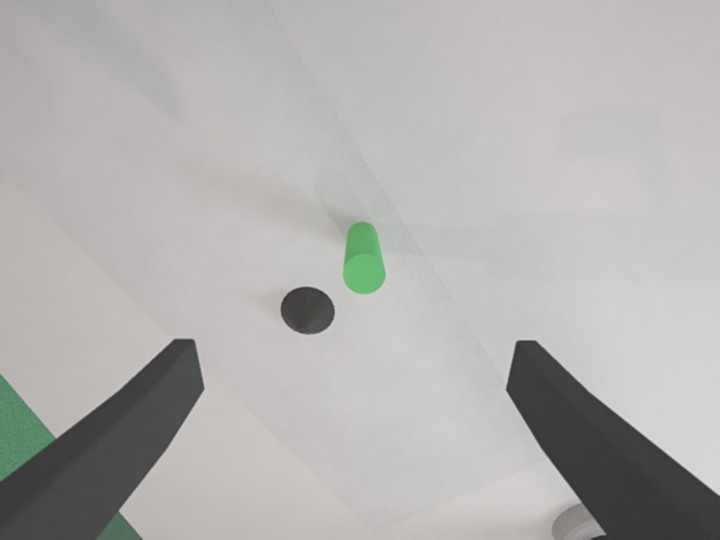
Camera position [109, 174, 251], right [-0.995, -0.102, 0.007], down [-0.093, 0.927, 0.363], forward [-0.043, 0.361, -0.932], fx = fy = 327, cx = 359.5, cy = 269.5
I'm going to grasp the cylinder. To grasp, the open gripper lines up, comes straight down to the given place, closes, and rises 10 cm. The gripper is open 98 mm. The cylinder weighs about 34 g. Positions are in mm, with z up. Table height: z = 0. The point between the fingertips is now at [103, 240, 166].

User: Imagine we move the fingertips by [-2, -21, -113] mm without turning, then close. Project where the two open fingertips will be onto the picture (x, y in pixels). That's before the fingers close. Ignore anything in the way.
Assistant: [283, 220] and [443, 222]

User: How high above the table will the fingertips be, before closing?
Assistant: 53 mm

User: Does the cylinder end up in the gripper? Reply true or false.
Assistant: false

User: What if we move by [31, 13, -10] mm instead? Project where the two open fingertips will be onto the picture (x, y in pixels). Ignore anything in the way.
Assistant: [127, 371] and [404, 372]

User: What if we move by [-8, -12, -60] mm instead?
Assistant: [271, 265] and [477, 267]

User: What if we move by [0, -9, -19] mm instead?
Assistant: [222, 312] and [493, 313]

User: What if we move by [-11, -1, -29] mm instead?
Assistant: [260, 319] and [506, 320]

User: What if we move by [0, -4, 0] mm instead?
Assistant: [199, 355] and [513, 356]

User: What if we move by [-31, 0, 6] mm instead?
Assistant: [296, 387] and [618, 388]

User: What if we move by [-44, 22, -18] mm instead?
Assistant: [337, 389] and [582, 390]

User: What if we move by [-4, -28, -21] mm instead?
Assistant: [232, 261] and [516, 263]
